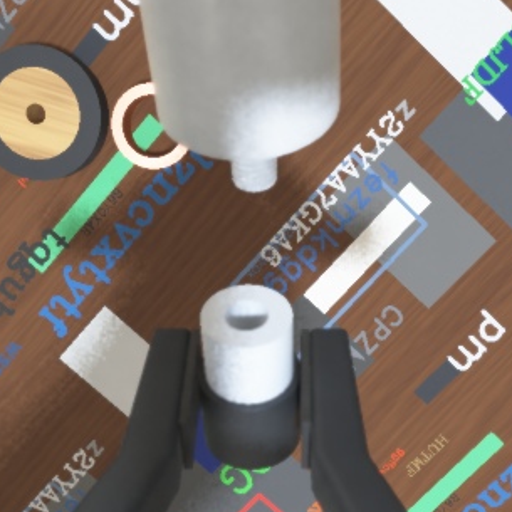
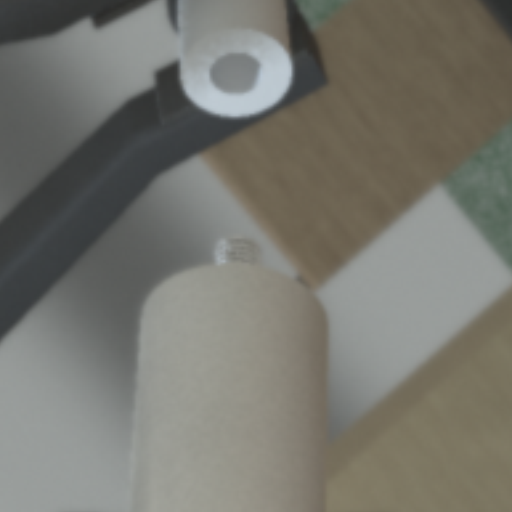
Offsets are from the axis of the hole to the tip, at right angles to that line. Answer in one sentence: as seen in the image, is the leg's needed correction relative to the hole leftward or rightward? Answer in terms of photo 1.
Its needed correction is leftward.
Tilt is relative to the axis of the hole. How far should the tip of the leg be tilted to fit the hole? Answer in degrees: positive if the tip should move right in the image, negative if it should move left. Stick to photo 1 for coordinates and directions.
-2.1°
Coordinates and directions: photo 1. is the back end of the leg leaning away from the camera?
no
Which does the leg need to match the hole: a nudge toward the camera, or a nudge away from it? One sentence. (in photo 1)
It needs a nudge away from the camera.
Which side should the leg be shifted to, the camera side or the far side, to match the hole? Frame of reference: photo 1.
The far side, 3 mm.
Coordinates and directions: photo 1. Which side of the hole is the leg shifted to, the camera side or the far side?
The camera side, 3 mm.
